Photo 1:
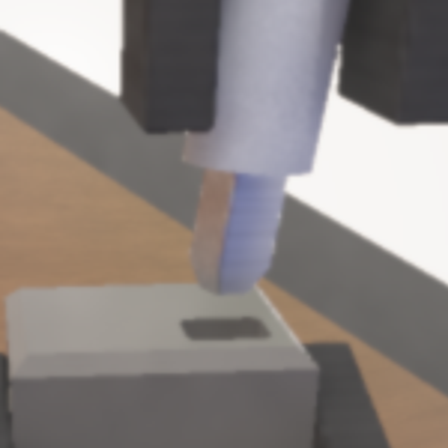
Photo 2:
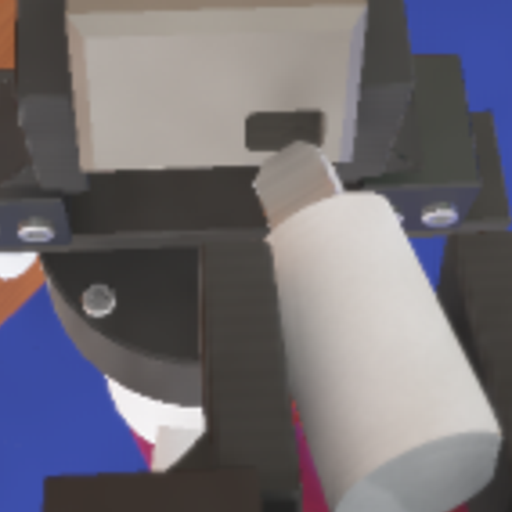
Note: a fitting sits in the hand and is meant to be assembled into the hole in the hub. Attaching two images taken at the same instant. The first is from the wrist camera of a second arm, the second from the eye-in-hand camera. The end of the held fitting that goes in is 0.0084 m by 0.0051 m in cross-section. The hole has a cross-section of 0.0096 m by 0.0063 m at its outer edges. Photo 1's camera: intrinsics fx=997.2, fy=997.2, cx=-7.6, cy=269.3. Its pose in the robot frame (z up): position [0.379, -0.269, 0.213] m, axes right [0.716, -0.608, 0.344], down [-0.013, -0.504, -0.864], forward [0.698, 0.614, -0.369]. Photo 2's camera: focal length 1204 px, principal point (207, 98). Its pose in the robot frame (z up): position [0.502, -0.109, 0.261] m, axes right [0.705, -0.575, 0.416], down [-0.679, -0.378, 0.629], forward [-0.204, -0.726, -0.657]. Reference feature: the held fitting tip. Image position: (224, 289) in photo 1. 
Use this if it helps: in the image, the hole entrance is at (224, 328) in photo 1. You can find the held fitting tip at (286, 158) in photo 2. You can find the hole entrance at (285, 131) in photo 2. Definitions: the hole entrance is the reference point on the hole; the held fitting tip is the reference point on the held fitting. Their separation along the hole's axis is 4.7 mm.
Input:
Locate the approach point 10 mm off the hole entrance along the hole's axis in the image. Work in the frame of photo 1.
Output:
(229, 245)
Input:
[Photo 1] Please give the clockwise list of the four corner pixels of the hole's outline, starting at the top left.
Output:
(177, 319), (259, 316), (274, 338), (188, 341)
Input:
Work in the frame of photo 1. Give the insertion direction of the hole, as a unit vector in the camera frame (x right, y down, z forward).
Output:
[0.03, 0.94, 0.34]
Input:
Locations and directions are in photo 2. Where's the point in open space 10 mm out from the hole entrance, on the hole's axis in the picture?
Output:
(294, 190)
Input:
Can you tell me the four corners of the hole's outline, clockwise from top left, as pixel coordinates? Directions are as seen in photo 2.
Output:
(245, 112), (327, 109), (324, 149), (244, 152)
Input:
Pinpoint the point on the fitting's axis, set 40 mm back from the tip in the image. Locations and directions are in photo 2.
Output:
(400, 436)
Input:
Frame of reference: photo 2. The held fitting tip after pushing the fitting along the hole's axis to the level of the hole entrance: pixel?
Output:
(282, 131)
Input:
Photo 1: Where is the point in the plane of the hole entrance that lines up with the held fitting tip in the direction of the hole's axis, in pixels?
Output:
(221, 328)
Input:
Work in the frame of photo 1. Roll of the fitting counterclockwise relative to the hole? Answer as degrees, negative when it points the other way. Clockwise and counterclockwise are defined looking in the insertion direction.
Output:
31
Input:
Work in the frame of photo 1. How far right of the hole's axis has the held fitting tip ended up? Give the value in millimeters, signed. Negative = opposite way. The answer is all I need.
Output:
0
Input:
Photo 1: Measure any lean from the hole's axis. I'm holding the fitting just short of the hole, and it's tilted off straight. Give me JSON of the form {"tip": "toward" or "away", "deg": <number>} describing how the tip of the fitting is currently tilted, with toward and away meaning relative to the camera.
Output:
{"tip": "toward", "deg": 6}
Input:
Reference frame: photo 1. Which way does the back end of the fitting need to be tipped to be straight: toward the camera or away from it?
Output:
The back end needs to be tipped toward the camera.
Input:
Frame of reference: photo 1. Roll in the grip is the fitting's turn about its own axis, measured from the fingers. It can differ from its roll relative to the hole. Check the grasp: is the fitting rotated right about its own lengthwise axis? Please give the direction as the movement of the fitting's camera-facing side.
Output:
Yes
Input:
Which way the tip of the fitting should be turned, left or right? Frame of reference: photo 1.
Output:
It should be turned to the right.
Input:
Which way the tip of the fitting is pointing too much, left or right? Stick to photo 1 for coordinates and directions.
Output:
It points too much to the left.
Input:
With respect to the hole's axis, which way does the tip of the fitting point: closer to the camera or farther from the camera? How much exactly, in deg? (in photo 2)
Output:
Farther, 3 deg
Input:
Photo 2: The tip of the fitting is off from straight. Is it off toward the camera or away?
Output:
away
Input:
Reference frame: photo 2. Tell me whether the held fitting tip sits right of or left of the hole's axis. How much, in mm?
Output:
0 mm
